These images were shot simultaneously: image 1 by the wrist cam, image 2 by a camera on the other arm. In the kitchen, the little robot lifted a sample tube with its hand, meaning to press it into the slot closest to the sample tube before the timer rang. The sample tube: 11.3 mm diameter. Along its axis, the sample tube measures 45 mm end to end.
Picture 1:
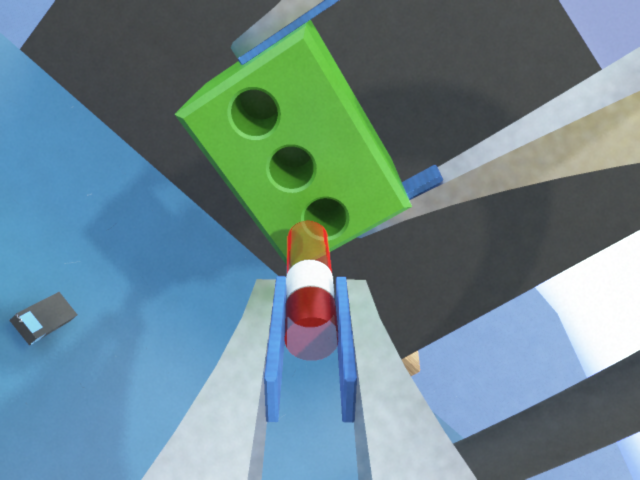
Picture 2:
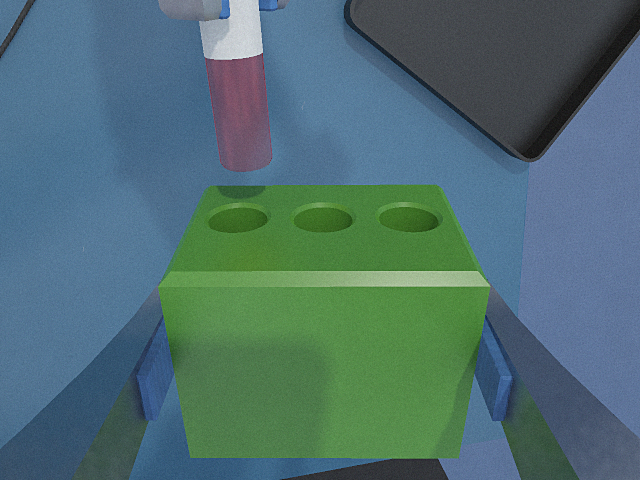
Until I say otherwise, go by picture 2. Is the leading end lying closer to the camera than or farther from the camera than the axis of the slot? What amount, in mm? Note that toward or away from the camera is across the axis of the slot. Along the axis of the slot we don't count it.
farther, 4.4 mm
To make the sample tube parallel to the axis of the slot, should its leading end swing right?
no
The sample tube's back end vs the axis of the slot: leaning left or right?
left
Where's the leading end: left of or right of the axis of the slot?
right
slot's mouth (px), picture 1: (325, 219)
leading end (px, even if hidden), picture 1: (307, 237)
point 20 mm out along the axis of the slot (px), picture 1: (326, 250)
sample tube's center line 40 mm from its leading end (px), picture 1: (311, 323)
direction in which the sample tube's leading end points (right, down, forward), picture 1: [-0.03, -0.47, 0.88]
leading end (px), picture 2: (246, 162)
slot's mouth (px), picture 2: (237, 216)
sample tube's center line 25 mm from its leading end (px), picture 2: (232, 40)
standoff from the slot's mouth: 10.6 mm
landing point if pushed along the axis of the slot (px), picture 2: (250, 207)
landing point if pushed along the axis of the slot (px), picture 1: (307, 221)
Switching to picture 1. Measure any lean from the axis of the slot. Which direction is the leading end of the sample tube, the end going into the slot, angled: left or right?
left
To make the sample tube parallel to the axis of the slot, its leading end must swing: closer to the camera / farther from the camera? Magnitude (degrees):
farther, 1 deg
